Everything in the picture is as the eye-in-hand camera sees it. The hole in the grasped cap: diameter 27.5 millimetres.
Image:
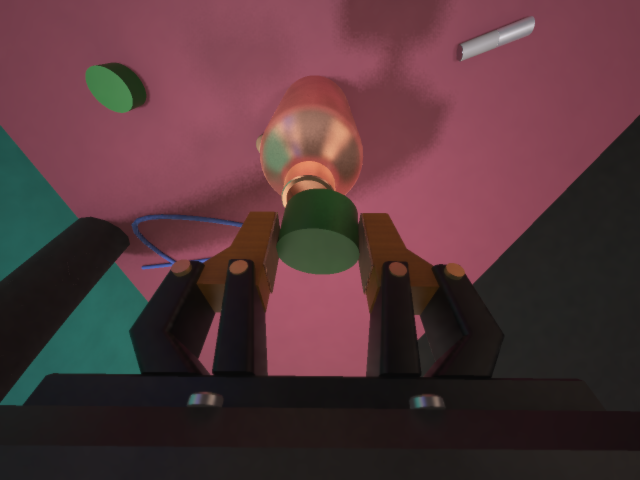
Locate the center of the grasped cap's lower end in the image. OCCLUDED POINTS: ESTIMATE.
(321, 216)
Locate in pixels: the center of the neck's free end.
(308, 200)
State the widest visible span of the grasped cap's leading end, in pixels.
73
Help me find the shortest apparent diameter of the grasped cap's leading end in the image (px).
50
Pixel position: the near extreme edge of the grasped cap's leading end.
(322, 188)
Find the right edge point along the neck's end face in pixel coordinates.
(334, 201)
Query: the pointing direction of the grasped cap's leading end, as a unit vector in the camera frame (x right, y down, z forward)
[0.07, -0.80, 0.59]
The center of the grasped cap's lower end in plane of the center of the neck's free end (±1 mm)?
no
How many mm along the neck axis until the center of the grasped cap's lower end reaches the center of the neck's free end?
14.8 mm
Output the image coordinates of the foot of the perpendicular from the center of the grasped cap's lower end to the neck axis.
(307, 220)
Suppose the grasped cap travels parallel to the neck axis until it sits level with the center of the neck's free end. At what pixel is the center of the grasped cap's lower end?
(321, 196)
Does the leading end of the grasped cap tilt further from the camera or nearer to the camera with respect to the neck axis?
nearer
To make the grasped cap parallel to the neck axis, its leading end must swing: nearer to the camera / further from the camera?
further
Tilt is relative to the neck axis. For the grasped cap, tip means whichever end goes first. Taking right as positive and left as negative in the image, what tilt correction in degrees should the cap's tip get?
-3°
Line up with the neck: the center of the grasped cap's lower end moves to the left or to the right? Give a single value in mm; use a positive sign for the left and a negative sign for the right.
5.7
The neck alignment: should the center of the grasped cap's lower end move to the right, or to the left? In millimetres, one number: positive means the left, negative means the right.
5.7
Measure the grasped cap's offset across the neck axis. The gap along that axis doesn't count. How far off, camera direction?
2.5 mm too close to the camera.
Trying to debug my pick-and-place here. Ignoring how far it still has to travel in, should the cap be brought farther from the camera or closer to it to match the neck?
Farther
